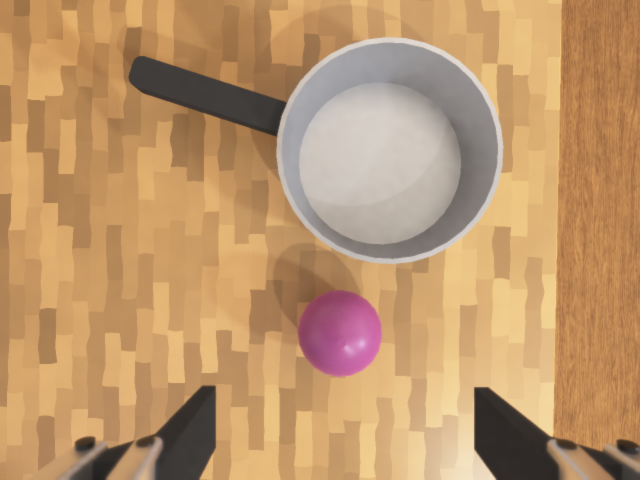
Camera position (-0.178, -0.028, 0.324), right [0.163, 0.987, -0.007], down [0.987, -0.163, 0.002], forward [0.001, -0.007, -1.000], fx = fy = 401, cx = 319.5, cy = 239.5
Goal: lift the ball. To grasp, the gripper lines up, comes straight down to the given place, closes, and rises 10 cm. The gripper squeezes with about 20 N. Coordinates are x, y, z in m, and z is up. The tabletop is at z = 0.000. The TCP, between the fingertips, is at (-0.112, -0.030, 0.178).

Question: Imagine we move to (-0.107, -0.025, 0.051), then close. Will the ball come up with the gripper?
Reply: No.

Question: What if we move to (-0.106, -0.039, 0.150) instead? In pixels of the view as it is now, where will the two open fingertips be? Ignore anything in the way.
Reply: (215, 406) and (431, 407)

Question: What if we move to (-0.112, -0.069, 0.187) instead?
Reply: (96, 447) and (371, 449)

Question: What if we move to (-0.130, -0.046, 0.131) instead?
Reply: (203, 342) and (398, 343)

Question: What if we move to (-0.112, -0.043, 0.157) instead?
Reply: (199, 400) and (425, 401)

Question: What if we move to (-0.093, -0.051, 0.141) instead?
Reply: (199, 430) and (406, 431)

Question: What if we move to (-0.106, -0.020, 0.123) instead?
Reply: (267, 377) and (455, 378)
